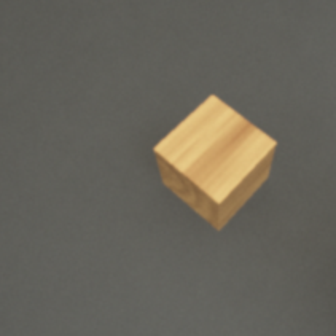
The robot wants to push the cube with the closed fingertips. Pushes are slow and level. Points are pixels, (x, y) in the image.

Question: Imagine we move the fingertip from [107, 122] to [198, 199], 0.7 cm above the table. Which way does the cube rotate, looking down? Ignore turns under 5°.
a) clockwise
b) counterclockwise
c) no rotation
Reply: b
